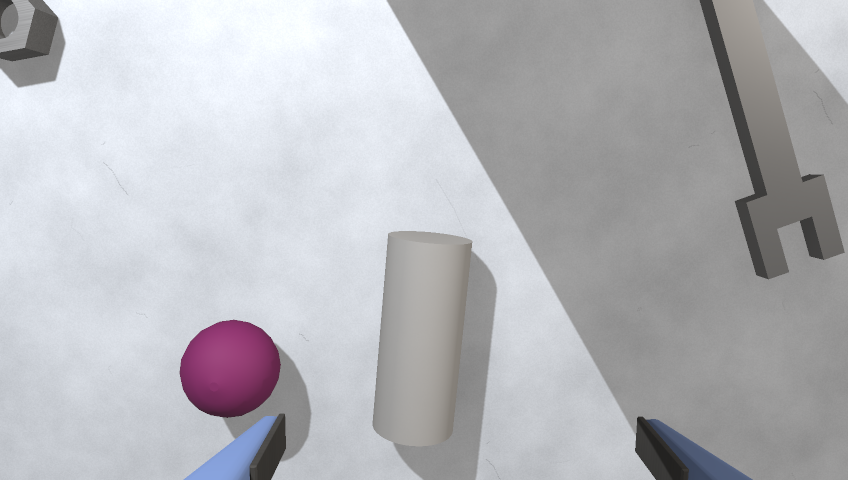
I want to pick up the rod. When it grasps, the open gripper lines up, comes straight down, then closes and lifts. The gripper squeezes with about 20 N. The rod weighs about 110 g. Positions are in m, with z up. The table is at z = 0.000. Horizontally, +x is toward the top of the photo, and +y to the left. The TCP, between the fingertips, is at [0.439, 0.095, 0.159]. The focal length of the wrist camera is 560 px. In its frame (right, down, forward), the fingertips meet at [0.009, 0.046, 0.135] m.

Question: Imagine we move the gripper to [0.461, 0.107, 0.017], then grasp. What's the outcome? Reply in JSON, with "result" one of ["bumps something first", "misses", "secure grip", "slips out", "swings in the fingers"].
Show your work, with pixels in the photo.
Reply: Open fingertips: [331, 247] and [504, 249]
Their height above the table: 0.017 m
Way in: clear.
The fingers overlap it by 0.024 m from their tips.
Width at the pads: 0.040 m
Once gripped, the pads press on it head-on.
Weight: about 110 g
Center of mass: [421, 333], 0.042 m horizontally from the middle of where it's gripped
The pads can hold that.
Answer: {"result": "secure grip"}

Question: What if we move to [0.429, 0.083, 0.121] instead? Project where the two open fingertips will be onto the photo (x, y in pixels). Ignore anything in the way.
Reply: [356, 402] and [628, 404]

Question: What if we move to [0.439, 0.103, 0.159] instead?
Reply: [255, 430] and [605, 433]
